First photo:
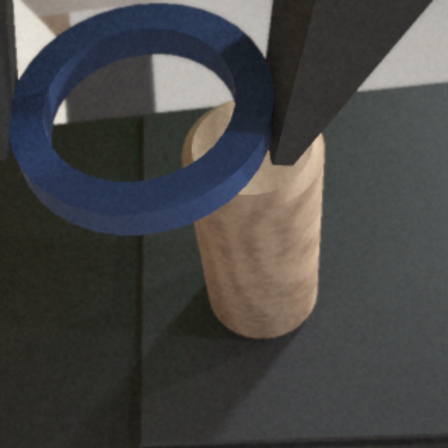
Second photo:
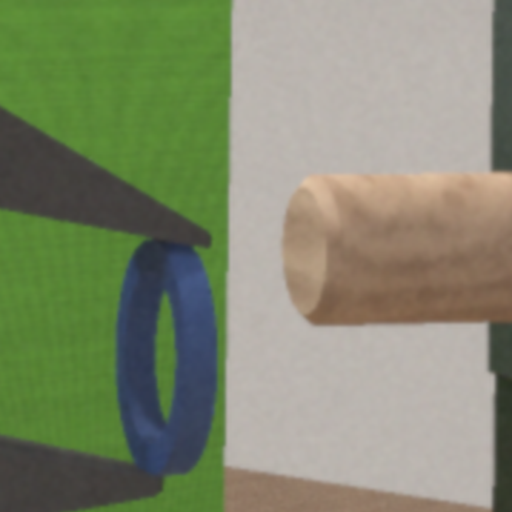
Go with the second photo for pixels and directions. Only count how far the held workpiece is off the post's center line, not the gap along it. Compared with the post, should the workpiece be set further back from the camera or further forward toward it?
Further back

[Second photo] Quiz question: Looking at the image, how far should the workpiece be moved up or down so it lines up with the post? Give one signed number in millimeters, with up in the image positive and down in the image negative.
+16.7 mm
